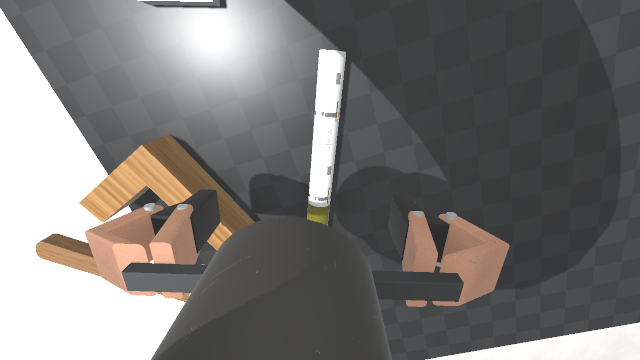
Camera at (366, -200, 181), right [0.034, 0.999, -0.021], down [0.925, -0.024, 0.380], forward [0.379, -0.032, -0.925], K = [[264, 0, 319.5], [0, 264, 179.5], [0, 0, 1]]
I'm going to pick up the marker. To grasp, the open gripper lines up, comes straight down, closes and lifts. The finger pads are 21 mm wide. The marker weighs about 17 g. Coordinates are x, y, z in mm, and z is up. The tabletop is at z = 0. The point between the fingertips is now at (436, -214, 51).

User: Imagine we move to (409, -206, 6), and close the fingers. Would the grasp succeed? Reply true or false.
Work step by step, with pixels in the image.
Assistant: Open fingertips: (248, 139) and (389, 143)
Their height above the table: 6 mm
Way in: clear.
The fingers overlap it by 10 mm from their tips.
Width at the pads: 15 mm
Once gripped, the pads press on it head-on.
Weight: about 17 g
Center of mass: (322, 163), 15 mm horizontally from the middle of where it's gripped
The pads can hold that.
Answer: true

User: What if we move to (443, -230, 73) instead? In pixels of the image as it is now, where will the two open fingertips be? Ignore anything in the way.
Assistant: (171, 240) and (364, 246)

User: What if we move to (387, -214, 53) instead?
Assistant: (198, 117) and (397, 123)

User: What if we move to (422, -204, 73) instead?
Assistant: (214, 200) and (423, 206)

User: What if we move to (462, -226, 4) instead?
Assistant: (232, 208) and (358, 211)

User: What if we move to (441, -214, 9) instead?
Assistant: (242, 184) and (376, 188)

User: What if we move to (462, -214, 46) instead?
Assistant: (229, 239) and (385, 244)

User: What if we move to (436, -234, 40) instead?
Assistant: (191, 198) and (350, 203)
